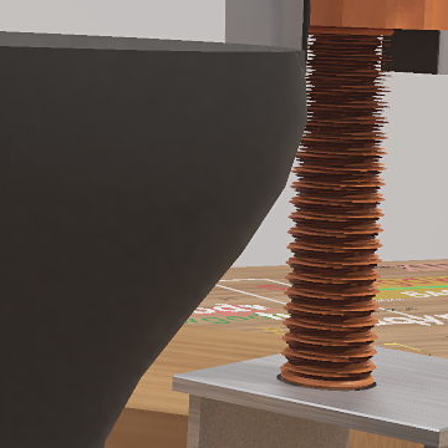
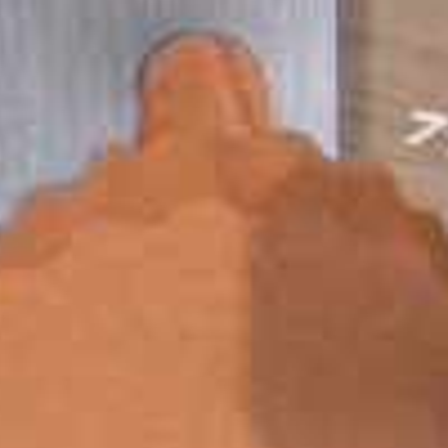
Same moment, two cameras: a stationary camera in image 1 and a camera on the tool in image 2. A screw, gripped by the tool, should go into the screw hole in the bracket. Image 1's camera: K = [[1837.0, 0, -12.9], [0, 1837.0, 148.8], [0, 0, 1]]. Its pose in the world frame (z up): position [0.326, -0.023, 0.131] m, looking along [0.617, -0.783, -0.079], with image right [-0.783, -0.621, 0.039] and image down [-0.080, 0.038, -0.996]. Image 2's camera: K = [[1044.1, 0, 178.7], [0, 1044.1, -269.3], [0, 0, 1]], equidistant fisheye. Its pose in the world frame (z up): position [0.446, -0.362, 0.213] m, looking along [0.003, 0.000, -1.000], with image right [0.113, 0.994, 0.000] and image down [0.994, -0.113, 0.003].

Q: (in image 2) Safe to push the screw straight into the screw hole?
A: Yes. It's lined up and straight, so guide it straight in.
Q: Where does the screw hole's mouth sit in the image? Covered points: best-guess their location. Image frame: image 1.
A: (326, 380)
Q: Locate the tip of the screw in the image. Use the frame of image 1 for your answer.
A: (327, 379)
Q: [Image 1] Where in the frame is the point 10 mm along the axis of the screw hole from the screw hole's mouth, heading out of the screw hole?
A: (328, 333)
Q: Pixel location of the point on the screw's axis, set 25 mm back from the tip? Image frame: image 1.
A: (333, 261)
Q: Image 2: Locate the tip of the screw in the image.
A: (200, 91)
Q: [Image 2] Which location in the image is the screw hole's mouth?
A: (200, 92)
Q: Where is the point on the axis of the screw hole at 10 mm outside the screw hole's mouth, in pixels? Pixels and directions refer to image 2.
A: (201, 114)
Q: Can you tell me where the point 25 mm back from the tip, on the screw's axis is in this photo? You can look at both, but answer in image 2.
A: (204, 153)
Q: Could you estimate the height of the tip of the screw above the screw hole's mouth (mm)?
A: 0.2
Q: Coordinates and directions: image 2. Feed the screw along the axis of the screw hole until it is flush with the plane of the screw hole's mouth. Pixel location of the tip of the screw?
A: (200, 91)
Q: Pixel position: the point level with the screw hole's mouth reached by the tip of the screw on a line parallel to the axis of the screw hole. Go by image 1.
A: (327, 380)
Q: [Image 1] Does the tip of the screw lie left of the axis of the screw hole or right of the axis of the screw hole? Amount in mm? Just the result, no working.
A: 0.1 mm right
